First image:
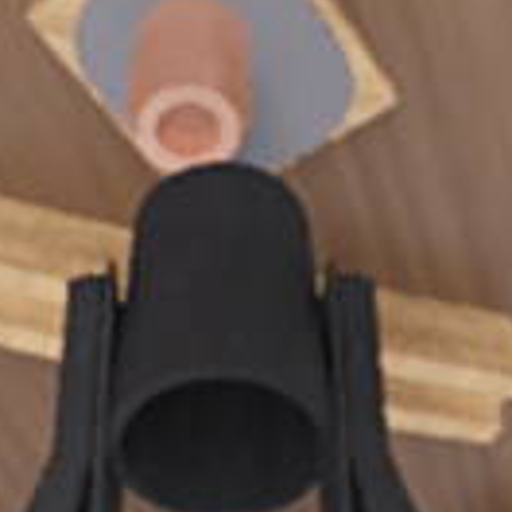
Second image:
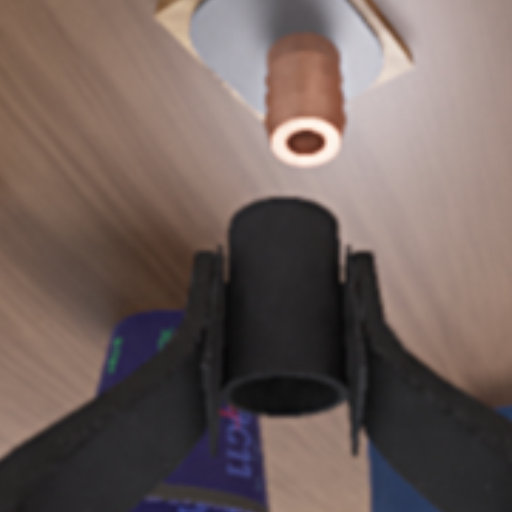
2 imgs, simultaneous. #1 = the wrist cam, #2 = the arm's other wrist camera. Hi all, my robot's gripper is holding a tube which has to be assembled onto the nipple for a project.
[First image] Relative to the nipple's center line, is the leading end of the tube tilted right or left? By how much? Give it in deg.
0 deg

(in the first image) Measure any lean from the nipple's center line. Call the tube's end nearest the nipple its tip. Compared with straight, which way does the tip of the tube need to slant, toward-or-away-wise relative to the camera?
Toward the camera

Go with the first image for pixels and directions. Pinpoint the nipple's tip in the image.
[188, 130]

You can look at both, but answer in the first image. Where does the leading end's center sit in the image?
[221, 235]

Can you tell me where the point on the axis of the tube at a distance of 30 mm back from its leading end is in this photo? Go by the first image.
[220, 443]

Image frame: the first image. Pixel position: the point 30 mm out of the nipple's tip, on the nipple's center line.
[179, 289]

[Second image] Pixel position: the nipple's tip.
[305, 142]

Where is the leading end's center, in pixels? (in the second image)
[284, 228]

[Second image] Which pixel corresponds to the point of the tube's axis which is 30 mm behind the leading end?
[284, 392]

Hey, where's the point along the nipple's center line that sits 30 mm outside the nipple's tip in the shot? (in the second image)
[309, 277]

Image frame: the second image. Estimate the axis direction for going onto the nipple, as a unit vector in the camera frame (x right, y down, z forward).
[0.00, -0.73, 0.68]

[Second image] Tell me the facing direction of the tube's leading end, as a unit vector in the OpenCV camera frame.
[0.00, -0.75, 0.66]

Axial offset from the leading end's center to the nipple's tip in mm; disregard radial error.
20.3 mm

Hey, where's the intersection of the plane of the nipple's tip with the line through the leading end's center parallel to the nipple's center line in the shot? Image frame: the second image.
[284, 140]

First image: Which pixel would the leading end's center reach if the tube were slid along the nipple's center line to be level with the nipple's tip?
[221, 135]

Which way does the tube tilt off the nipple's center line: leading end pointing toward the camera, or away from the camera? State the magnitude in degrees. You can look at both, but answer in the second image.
Toward, 2 deg
